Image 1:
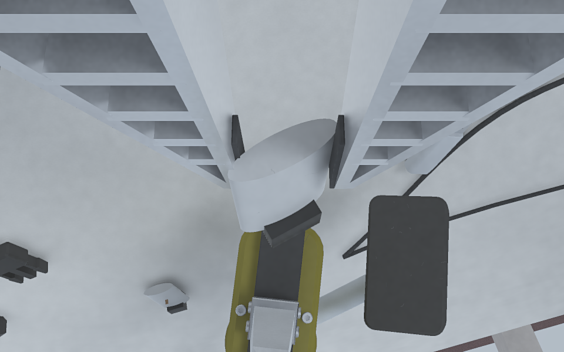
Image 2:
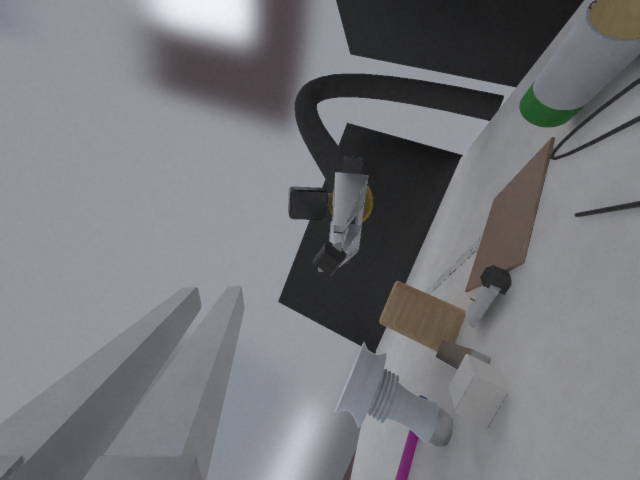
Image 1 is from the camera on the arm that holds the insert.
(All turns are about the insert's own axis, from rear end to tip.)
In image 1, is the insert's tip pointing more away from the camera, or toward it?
away
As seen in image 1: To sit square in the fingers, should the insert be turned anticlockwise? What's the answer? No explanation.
no
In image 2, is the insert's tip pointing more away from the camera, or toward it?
toward
